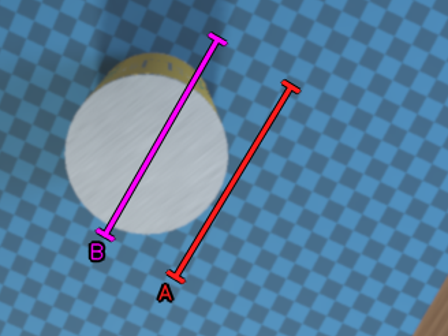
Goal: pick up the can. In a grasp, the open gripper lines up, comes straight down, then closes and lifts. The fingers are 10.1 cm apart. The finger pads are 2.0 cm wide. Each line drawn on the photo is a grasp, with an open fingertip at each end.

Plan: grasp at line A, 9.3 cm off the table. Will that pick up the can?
No
